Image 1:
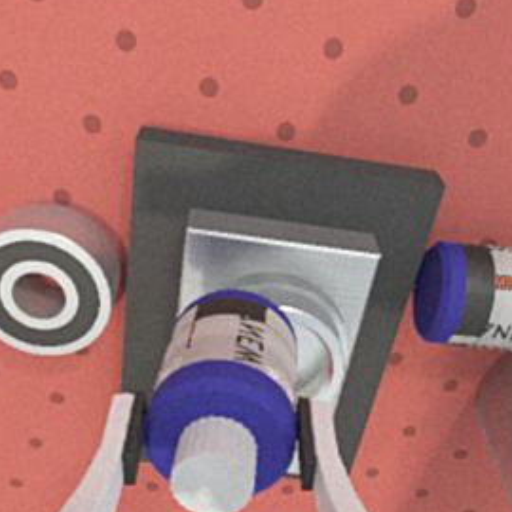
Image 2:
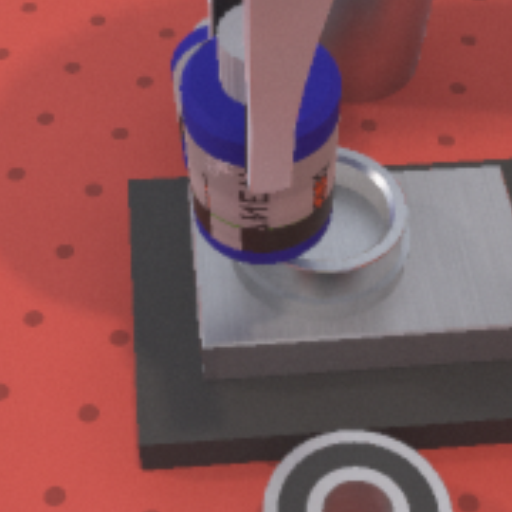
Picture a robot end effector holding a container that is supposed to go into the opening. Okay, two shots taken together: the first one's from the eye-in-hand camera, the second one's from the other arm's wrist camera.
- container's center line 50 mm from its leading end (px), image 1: [215, 461]
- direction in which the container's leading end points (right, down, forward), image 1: [0.07, -0.54, 0.84]
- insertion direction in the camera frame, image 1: [0.00, -0.59, 0.81]
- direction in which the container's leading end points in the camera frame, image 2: [0.02, 0.48, 0.87]
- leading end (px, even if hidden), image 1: [234, 342]
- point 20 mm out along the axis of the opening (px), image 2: [328, 149]
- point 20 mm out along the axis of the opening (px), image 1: [273, 413]
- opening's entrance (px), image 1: [270, 371]
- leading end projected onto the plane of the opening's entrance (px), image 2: [261, 248]

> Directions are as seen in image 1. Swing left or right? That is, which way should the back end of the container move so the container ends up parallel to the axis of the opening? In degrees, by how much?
right, 3.9°

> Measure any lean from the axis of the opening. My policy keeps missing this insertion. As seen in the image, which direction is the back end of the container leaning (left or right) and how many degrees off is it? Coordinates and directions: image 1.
Left, 3.9 degrees
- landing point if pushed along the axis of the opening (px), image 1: [235, 317]
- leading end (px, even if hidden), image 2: [263, 212]
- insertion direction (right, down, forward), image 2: [-0.02, 0.55, 0.83]

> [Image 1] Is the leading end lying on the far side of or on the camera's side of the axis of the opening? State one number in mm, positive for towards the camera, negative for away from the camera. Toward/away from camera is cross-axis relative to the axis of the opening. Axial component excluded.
19.3

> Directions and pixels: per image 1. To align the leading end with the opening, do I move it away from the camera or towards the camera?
away
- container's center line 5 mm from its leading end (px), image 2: [262, 199]

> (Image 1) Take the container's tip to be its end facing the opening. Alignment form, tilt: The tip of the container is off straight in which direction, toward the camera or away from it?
The tip is off straight by 3.4° away from the camera.

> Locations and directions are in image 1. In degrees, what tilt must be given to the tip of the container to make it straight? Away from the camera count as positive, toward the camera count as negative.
-3.4°
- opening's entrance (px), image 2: [322, 205]
